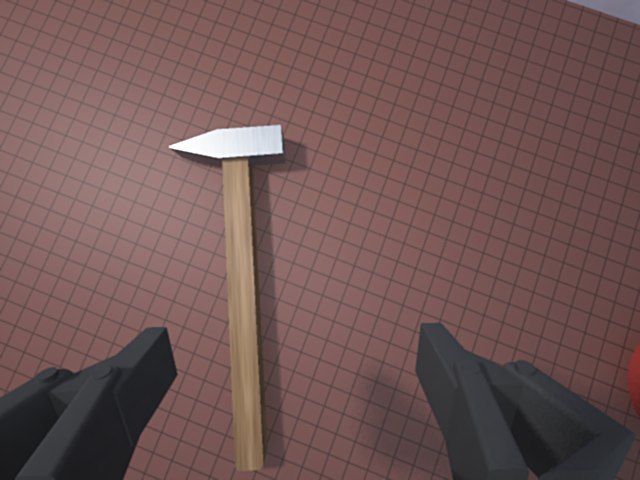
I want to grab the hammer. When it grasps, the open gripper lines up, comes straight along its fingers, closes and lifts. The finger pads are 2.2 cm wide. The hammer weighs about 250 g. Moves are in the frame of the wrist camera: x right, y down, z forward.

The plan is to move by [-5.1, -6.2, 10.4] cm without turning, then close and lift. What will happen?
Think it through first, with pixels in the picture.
Open fingertips: [176, 211] and [299, 209]
Their height above the table: 0.9 cm
Way in: clear.
The fingers overlap it by 1.3 cm from their tips.
Width at the pads: 1.9 cm
Once gripped, the pads press on it head-on.
Weight: about 250 g
Center of mass: [240, 170]
The pads can hold that.
Answer: It's held firmly, and lifts cleanly.
